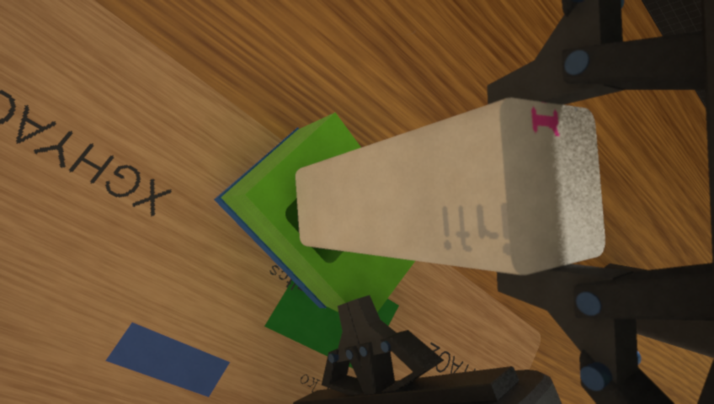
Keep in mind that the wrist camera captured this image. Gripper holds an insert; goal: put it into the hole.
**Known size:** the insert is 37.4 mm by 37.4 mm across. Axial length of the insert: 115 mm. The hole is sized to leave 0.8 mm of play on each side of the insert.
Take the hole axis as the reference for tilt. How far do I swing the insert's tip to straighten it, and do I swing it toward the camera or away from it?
1.5°, toward the camera

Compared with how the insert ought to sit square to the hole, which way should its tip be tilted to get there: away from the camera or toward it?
Toward it

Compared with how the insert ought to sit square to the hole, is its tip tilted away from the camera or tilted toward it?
Away from the camera

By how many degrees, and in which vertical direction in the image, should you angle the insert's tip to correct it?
1.8° up

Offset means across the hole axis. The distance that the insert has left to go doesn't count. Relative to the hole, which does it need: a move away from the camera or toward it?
away

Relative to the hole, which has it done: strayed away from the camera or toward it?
toward

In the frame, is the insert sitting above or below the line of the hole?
Above
